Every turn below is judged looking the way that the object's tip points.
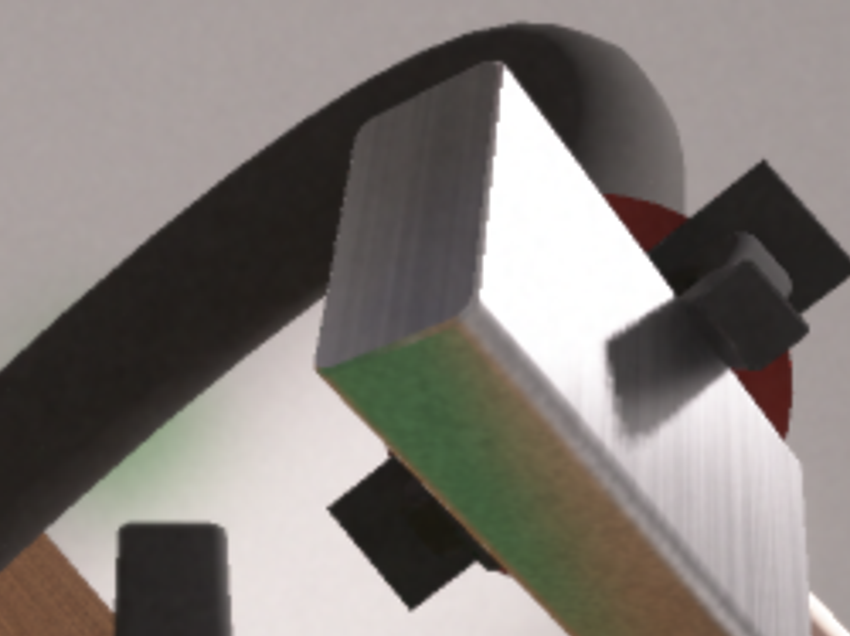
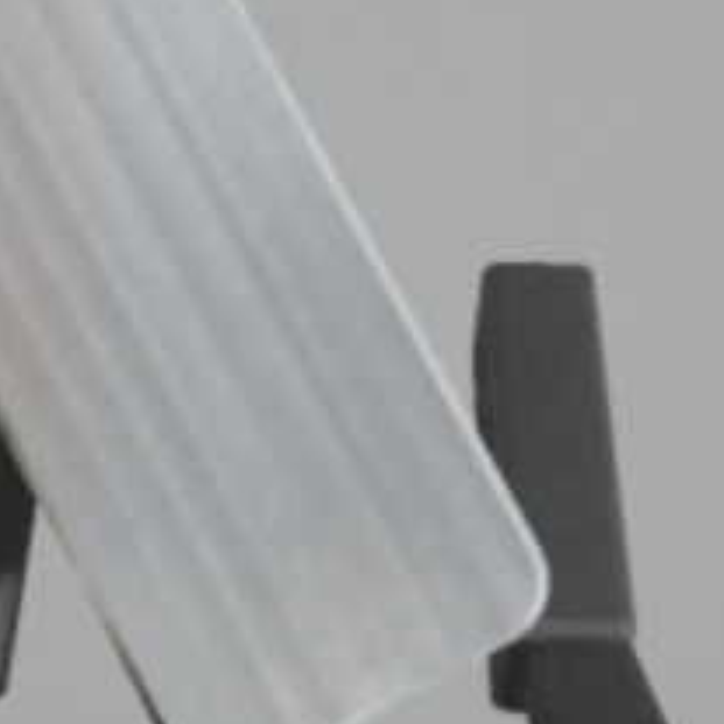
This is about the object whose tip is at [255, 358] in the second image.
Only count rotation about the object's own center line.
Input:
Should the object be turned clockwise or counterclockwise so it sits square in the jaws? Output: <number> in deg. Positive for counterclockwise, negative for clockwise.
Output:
-30
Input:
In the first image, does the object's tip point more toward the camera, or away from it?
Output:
Toward
